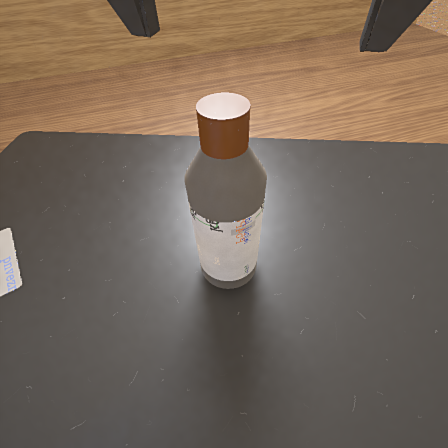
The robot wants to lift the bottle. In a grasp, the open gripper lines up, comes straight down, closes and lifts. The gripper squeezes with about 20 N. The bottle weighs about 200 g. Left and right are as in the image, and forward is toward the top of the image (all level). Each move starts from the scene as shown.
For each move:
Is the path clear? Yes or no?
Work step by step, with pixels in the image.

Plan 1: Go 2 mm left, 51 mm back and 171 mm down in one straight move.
Path of the gripper's tip: [249, 40] to [241, 303]
Height above the table: 182 mm to 11 mm
After 89 mm, the body of the gripper hits the bottle at [200, 114].
Answer: No

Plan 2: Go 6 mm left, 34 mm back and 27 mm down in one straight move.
Path of the gripper's tip: [249, 40] to [238, 138]
Height above the table: 182 mm to 155 mm
Nothing is in the way.
Answer: Yes

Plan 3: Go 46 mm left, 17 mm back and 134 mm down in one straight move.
Path of the gripper's tip: [249, 40] to [186, 245]
Height above the table: 182 mm to 48 mm
After 92 mm, the body of the gripper hits the bottle at [200, 115].
Answer: No

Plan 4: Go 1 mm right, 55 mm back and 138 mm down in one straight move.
Path of the gripper's tip: [249, 40] to [247, 290]
Height above the table: 182 mm to 44 mm
After 93 mm, the body of the gripper hits the bottle at [216, 119].
Answer: No
